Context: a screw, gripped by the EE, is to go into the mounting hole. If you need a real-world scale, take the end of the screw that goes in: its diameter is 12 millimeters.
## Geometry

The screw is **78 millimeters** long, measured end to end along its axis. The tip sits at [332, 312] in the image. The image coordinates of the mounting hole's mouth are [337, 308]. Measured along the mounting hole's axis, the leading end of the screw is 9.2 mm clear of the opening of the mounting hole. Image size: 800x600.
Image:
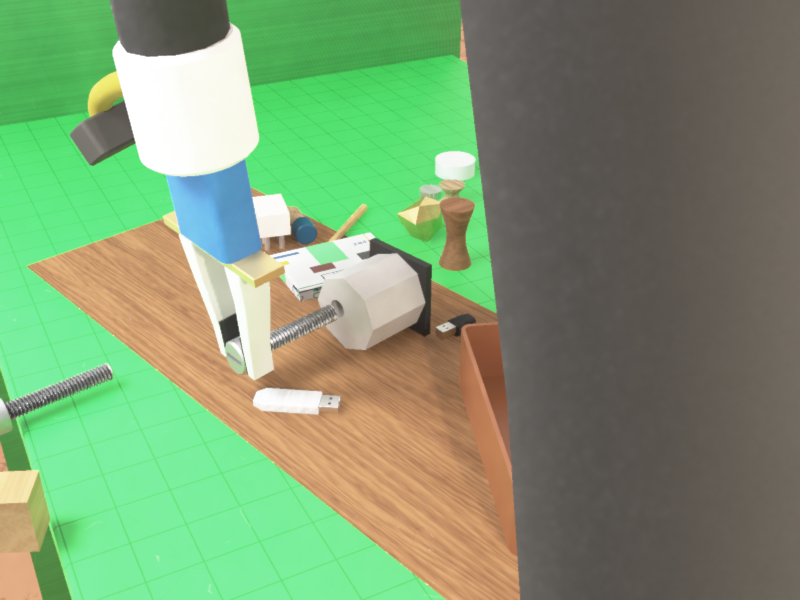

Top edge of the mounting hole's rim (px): [333, 300]
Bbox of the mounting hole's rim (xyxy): [331, 299, 343, 317]
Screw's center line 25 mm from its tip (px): [302, 326]
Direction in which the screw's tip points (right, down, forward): [0.74, -0.36, 0.57]
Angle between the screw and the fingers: 84.6 deg
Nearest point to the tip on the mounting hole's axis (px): [327, 313]
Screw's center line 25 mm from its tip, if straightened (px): [303, 326]
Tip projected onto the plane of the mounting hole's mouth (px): [342, 307]
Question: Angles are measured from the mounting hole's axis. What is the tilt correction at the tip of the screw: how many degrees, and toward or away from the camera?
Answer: 2.7° away from the camera
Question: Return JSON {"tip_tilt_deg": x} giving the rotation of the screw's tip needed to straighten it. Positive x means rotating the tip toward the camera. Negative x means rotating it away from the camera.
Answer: {"tip_tilt_deg": -2.7}
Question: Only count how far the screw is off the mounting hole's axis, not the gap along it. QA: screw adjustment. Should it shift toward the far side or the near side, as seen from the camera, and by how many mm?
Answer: Far side, 6 mm
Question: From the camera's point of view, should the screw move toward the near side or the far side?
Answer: Toward the far side.
